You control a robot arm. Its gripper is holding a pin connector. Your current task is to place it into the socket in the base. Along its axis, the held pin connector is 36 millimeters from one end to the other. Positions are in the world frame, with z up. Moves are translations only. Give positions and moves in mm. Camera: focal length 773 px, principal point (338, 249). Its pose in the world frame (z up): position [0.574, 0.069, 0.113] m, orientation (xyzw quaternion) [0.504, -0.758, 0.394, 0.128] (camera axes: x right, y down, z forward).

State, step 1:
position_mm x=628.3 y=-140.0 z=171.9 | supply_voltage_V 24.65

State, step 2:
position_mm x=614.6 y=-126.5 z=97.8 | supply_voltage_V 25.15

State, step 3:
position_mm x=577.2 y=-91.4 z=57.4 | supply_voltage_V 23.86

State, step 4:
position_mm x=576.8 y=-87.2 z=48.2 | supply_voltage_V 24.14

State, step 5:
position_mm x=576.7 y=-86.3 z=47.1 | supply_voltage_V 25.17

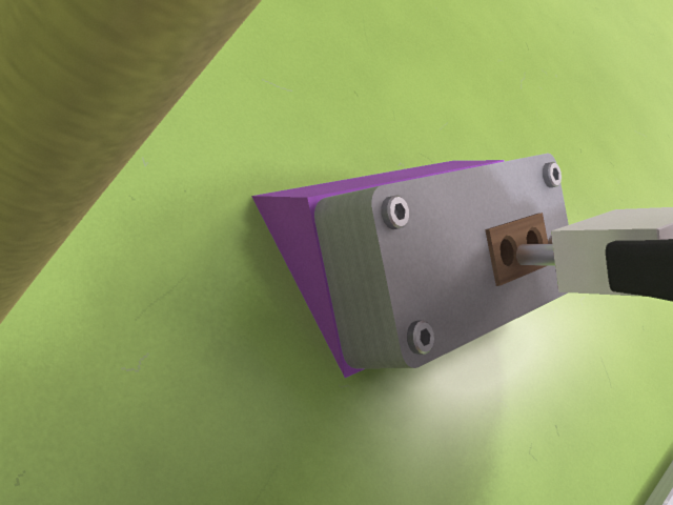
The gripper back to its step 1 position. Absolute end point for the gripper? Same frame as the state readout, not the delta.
x=628.3 y=-140.0 z=171.9
